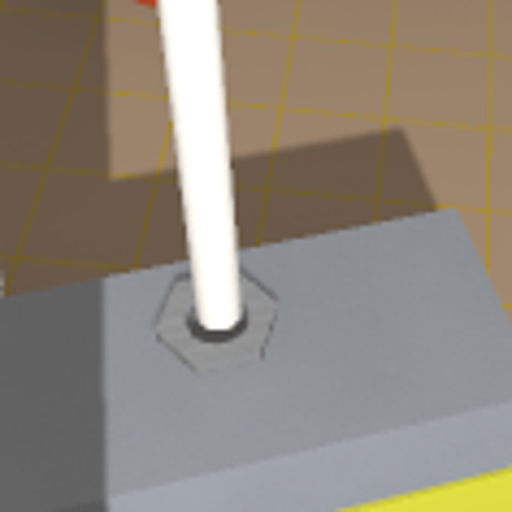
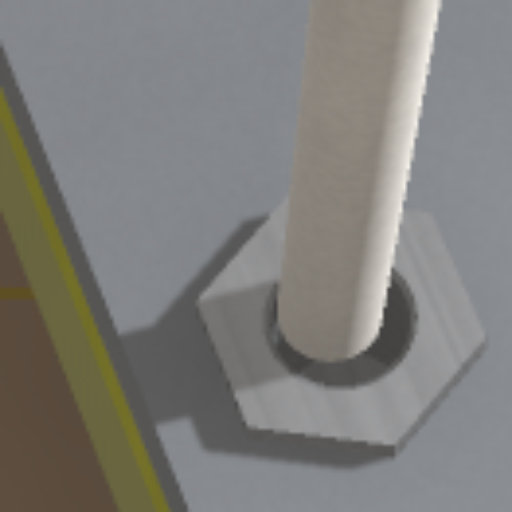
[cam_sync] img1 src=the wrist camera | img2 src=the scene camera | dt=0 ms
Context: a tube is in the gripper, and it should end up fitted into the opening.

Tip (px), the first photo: [219, 311]
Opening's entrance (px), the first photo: [217, 316]
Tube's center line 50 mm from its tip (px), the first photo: [196, 88]
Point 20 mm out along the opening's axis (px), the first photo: [211, 228]
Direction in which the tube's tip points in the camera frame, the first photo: [-0.03, 0.69, 0.73]
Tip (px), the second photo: [329, 312]
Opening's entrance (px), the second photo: [340, 318]
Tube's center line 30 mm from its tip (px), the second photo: [363, 82]
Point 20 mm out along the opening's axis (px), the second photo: [330, 174]
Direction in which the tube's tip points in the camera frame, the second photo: [-0.03, 0.31, 0.95]
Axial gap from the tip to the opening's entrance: 0.0 cm
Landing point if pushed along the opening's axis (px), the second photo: [329, 315]
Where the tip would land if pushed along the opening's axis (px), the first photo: [219, 313]
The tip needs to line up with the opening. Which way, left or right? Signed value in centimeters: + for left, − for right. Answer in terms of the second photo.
-0.1
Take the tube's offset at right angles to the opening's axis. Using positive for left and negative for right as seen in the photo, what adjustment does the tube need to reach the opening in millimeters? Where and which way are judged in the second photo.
-1 mm
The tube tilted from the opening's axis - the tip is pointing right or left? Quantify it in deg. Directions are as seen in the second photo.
Left, 5°
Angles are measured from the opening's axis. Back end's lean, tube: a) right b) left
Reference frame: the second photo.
a
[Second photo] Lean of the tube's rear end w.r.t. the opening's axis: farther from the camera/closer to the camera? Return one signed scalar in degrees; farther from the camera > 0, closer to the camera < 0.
0
